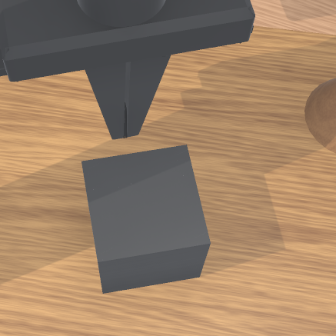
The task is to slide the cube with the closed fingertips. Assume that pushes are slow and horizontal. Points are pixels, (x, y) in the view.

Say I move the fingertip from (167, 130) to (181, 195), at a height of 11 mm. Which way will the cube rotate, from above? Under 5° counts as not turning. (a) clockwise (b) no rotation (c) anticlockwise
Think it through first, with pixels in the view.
In the view, it goes mostly down.
The center of mass is at (143, 221). Projected to the push's height, it's at (142, 233).
The push's line passes right of the center of mass.
Pushing down, right of the center of mass, turns it clockwise.
Answer: a
